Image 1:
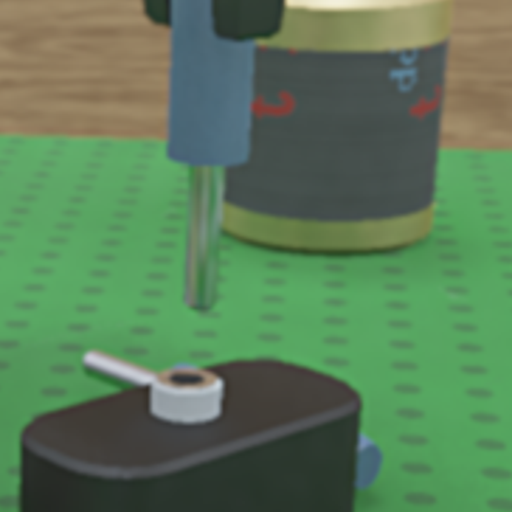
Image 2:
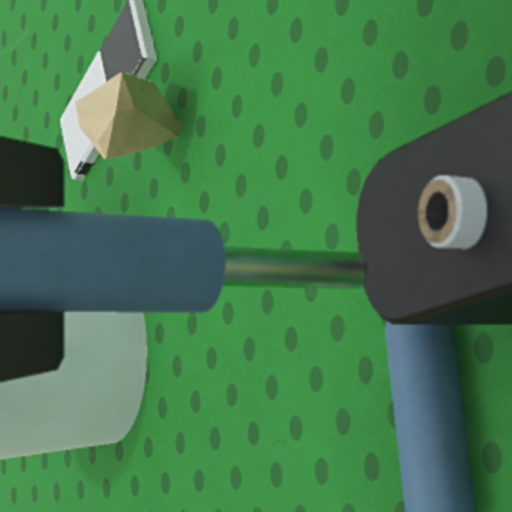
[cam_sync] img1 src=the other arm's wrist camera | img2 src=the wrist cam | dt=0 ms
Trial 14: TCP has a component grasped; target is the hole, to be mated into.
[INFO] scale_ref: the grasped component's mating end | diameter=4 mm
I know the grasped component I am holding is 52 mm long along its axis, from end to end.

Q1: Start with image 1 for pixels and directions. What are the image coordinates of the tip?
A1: (200, 307)

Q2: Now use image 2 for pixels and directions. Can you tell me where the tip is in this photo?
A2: (360, 270)

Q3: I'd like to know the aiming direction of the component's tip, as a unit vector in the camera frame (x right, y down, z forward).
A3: [0.74, 0.03, 0.67]

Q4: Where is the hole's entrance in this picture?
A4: (437, 211)

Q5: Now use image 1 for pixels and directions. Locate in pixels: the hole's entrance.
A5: (186, 379)

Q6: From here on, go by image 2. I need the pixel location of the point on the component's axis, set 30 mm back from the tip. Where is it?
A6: (80, 261)

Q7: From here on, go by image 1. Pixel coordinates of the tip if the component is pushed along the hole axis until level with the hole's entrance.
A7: (197, 355)

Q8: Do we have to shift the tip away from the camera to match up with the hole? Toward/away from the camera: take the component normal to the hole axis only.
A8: no

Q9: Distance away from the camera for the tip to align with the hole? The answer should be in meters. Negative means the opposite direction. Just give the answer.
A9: -0.009

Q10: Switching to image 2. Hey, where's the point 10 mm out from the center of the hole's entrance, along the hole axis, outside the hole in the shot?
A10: (358, 205)

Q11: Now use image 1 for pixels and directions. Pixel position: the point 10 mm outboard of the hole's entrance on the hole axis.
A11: (190, 296)

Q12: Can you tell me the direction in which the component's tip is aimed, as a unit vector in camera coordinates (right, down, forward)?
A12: [0.02, 0.93, 0.36]

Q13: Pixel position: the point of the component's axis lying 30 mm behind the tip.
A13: (211, 51)

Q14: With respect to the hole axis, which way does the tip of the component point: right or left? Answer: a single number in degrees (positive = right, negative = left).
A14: 0

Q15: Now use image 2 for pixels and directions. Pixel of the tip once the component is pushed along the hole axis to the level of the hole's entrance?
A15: (406, 271)

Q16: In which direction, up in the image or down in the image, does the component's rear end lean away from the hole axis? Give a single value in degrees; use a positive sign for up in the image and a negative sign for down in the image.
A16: 0
